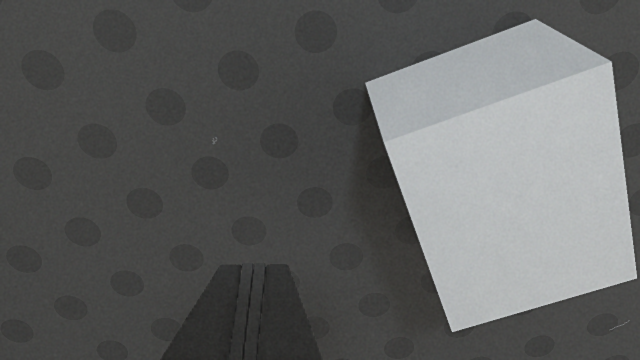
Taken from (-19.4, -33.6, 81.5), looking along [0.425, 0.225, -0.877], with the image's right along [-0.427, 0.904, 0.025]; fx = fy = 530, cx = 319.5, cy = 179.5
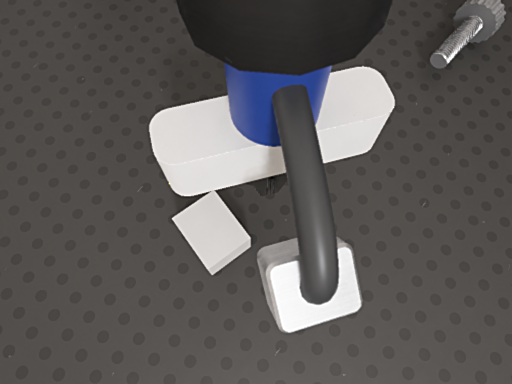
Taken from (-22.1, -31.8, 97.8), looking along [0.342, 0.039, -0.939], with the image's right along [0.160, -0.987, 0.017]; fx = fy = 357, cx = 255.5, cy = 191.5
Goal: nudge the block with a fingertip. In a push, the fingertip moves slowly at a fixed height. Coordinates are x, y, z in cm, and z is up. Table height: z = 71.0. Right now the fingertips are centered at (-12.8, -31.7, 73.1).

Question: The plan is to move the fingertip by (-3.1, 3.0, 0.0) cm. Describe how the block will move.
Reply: It slides along with almost no turn.
